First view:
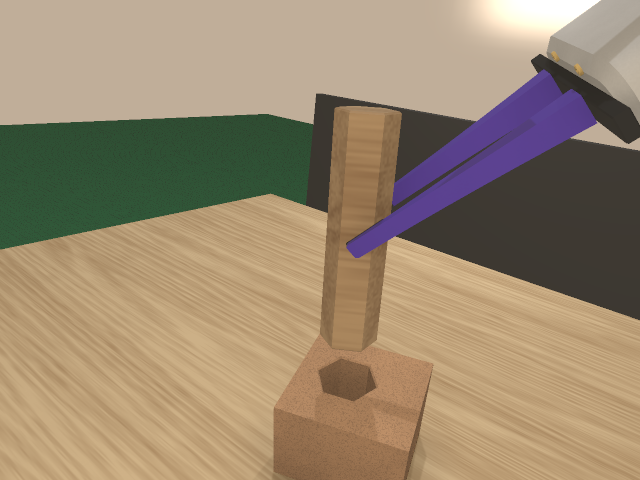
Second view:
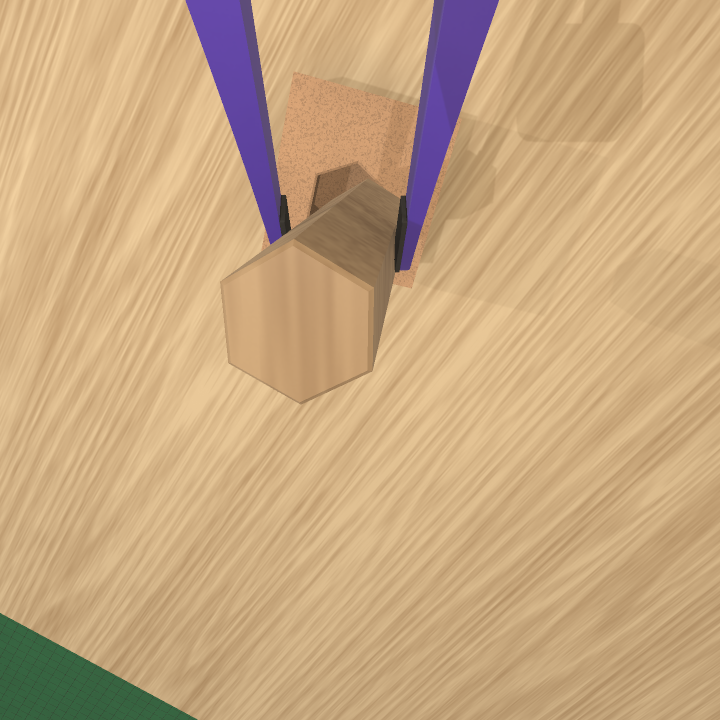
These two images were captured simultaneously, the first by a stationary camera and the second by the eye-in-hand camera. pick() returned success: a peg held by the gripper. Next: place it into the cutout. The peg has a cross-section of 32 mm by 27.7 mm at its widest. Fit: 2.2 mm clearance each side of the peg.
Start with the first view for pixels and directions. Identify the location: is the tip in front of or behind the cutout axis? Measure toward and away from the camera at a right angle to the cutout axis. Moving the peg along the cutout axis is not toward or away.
In front
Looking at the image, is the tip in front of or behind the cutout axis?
In front
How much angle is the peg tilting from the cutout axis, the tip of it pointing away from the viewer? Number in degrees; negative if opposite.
-8
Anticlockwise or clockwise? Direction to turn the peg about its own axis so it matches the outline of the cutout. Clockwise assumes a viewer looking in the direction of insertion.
Clockwise
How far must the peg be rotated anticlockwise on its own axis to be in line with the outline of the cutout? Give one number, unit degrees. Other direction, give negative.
-14
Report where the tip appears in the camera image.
(348,338)
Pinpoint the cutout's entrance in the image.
(347,377)
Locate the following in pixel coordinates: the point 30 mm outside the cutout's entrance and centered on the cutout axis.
(350,338)
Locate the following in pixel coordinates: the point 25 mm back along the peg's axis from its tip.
(351,298)
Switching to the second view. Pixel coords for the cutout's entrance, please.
(347,205)
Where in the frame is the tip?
(367,220)
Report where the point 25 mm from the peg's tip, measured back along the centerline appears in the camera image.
(360,232)
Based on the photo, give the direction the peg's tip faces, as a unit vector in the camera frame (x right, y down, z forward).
[0.12, -0.40, 0.91]
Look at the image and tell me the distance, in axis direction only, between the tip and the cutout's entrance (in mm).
36
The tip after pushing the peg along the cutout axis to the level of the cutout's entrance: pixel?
(364,209)
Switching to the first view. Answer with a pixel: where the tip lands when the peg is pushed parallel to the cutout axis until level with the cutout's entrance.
(343,386)
